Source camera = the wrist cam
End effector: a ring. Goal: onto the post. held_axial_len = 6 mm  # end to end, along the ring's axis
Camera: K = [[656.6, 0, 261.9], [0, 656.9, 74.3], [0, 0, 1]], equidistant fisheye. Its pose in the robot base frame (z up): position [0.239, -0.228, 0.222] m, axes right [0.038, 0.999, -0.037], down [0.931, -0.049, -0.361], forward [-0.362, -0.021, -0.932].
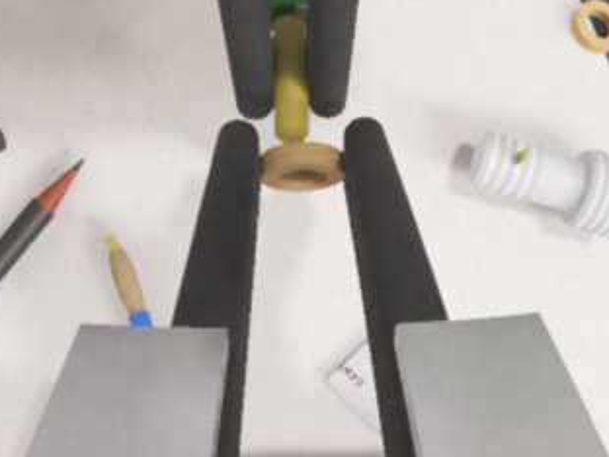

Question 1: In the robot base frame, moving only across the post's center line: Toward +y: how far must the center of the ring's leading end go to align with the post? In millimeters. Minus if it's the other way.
-2

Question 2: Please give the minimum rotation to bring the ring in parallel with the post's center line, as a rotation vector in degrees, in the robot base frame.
[0, 2, -1]

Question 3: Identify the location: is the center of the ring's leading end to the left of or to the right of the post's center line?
right

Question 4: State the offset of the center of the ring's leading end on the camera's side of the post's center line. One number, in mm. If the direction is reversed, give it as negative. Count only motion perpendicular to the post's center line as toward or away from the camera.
2

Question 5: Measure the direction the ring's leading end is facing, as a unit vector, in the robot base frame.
[-0.99, 0.02, -0.12]

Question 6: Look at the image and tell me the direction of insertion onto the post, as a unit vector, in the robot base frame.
[-1.00, 0.03, -0.08]

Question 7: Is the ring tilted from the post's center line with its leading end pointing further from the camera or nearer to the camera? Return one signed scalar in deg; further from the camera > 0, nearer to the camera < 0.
2
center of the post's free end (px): [292, 139]
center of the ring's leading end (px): [301, 156]
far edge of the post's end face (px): [292, 143]
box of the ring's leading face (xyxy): [260, 140, 343, 170]
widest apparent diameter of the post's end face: 24 px
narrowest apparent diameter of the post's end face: 8 px
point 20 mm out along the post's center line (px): [293, 215]
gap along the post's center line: 5 mm
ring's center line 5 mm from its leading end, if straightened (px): [302, 175]
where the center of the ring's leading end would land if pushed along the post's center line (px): [301, 137]
